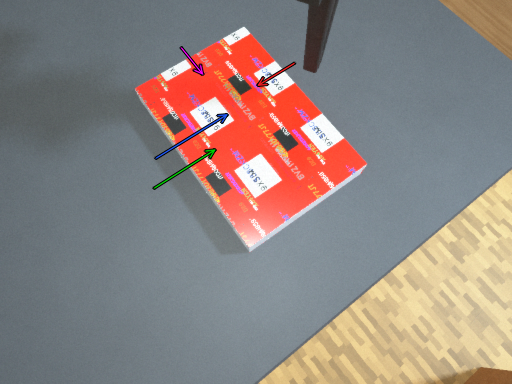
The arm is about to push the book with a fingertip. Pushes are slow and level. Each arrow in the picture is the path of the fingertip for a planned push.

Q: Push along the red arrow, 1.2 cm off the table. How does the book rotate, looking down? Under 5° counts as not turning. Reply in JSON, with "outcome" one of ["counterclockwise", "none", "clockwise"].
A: {"outcome": "counterclockwise"}
